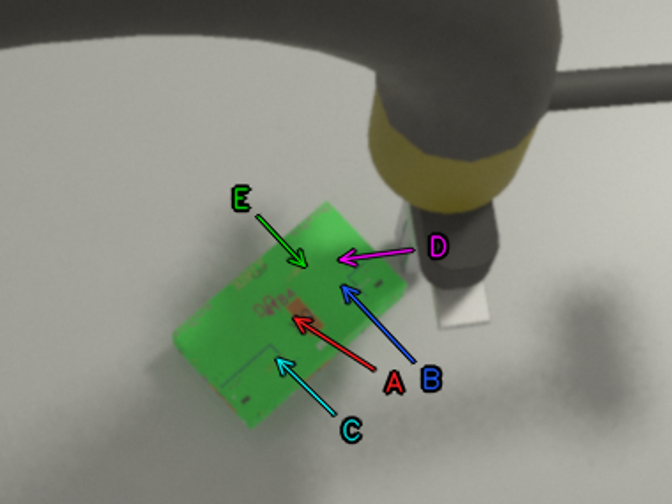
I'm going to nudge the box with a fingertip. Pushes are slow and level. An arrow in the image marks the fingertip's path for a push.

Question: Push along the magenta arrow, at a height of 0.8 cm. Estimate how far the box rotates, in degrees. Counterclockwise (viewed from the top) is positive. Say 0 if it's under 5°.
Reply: 8

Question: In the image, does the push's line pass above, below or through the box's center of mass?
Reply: Above it

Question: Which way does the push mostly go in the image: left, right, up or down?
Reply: left
